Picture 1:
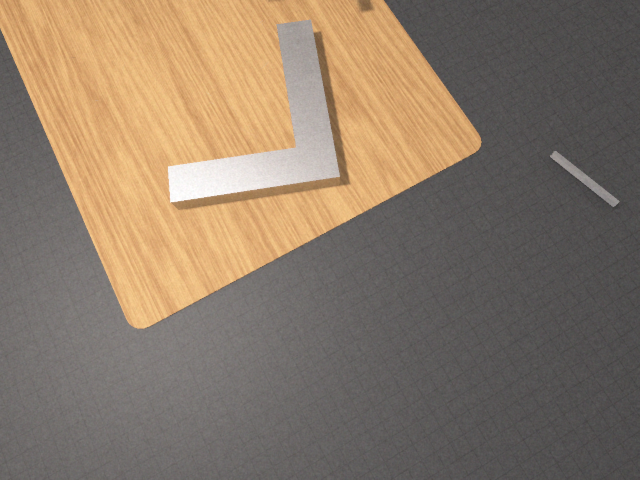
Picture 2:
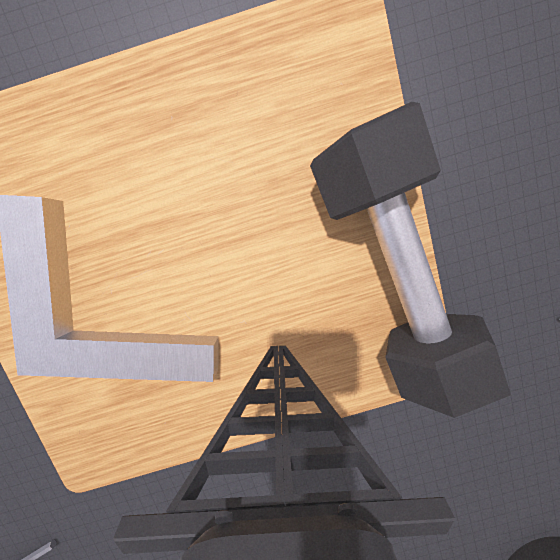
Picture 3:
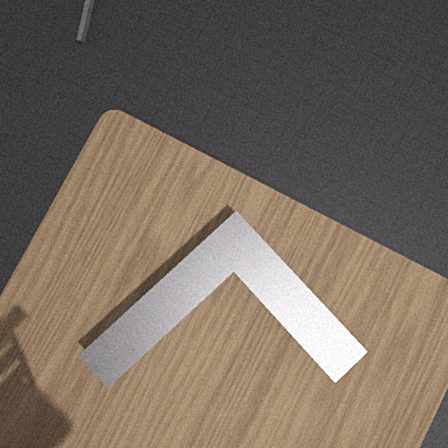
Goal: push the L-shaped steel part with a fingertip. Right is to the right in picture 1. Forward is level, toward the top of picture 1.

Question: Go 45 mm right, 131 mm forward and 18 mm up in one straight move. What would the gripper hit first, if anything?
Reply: Nothing
